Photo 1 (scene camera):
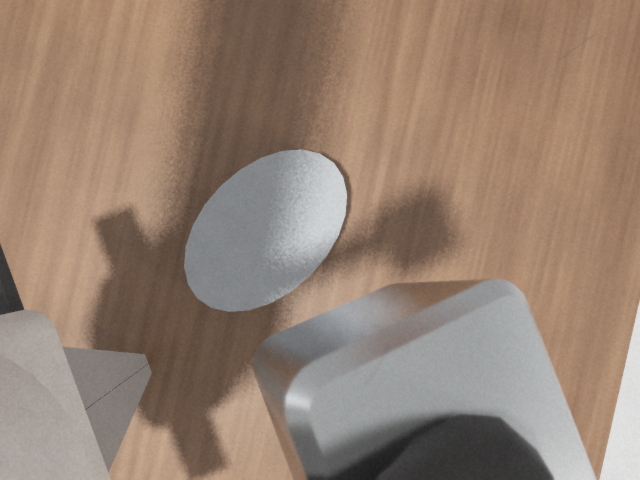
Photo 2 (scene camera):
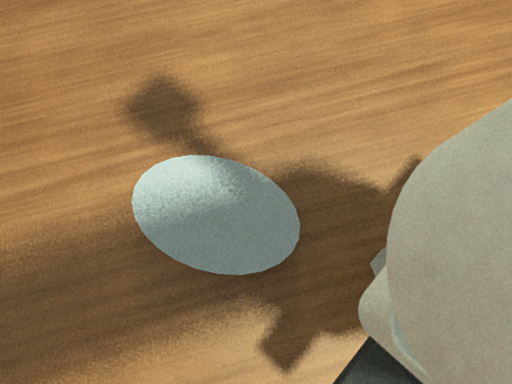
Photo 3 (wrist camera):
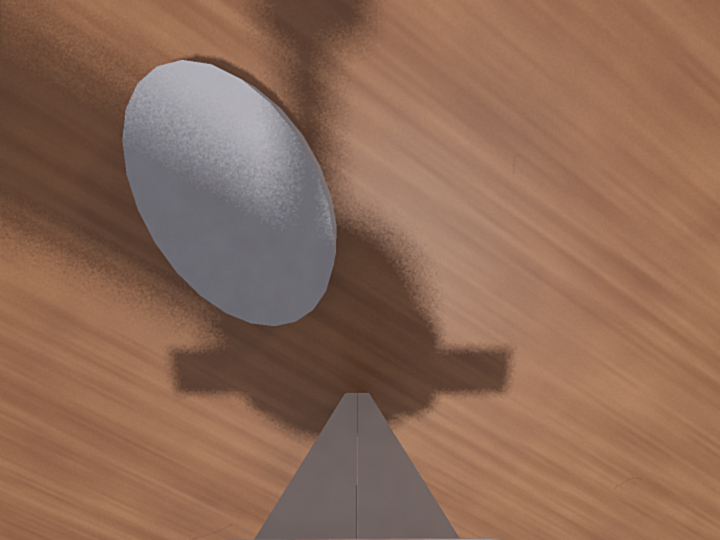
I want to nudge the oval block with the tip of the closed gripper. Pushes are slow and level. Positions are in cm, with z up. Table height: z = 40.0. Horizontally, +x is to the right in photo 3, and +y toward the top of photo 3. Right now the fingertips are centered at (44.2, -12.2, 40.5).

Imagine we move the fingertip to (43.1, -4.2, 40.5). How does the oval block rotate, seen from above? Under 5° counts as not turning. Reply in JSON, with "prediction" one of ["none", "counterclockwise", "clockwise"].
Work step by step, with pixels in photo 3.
The push goes from (357, 410) to (322, 205).
In photo 3, it goes mostly up.
The center of mass is at (240, 202).
The push's line passes right of the center of mass.
Pushing up, right of the center of mass, turns it counterclockwise.
Answer: {"prediction": "counterclockwise"}

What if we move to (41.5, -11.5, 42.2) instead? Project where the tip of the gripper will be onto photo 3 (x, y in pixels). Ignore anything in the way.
(278, 424)

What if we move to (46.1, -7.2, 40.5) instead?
(410, 290)
